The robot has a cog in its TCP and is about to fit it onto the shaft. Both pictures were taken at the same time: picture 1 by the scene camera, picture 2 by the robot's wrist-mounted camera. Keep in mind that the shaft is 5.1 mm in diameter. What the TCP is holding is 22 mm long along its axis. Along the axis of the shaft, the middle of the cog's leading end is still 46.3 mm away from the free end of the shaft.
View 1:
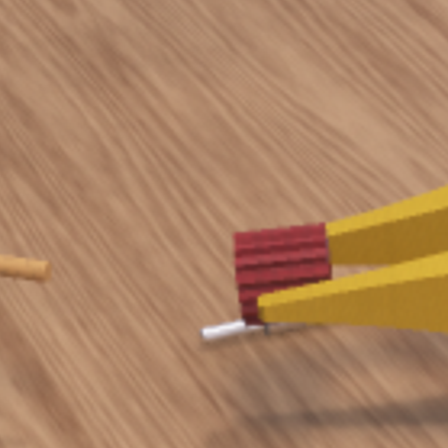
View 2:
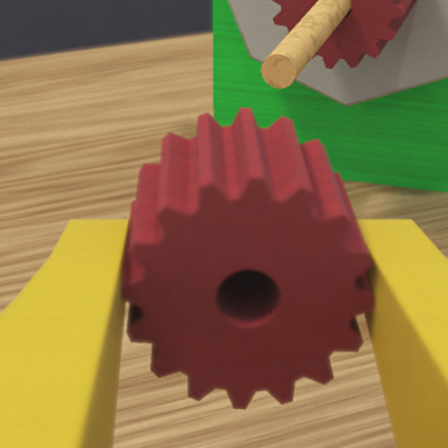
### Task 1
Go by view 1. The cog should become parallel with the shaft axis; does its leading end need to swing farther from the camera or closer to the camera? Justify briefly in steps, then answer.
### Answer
If it were straight, the cog would be seen about 72° from end-on
It's seen about 86° from end-on
Its rear end leans 86 - 72 = 14° farther from the camera, so its leading end points closer to the camera
Answer: Farther
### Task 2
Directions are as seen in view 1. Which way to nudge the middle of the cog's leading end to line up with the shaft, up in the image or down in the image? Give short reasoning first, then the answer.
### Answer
Leading end at (239, 279), shaft at (48, 272)
Gap along the axis ≈ 46.3 mm
Pushed straight on, it lands at (61, 255)
Its miss has a component of 18.6 px up in the image
Scale that way ≈ 4.11 px/mm
Offset = 18.6 / 4.11 = 4.5 mm
Answer: Down
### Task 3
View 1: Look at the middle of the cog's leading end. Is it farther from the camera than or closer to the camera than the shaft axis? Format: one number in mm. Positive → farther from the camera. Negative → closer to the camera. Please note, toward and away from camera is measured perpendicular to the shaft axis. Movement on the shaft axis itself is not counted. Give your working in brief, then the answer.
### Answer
View 1: leading end at (239, 279), shaft at (48, 272)
View 2: leading end at (238, 211), shaft at (278, 71)
Let g be the gap along the axis, d the offset away from view 1's camera, and s the offset downward in view 1
s ≈ -4.5 mm
In view 1 it looks 45.4 mm out along the axis: 0.92 g + 0.38 d = 45.4
In view 2 it looks 6.4 mm across the axis (right is positive): 0.99 d + 0.1 s = 6.4
Solving: g = 46.5 mm, d = 6.9 mm
Answer: 6.9
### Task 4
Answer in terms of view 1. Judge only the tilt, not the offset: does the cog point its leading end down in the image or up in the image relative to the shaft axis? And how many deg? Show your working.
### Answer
Leading end at (239, 279)
20 mm back along its center line: (321, 270)
If it were straight, that would be at (318, 290)
The difference has a component of 20.4 px up in the image
At about 4.18 px/mm, that's 20.4 / 4.18 = 4.9 mm
Its rear end leans asin(4.9 / 20) = 14° that way, so its leading end points down in the image
Answer: Down, 14°
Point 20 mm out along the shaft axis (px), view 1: (124, 283)
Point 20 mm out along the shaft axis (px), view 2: (237, 120)
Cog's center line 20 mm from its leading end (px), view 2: (247, 289)
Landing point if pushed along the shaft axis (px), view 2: (335, 74)
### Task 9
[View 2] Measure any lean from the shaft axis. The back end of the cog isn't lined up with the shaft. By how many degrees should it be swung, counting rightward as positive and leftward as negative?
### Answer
-19°
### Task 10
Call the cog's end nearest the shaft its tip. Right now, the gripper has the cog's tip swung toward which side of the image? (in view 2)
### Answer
Left
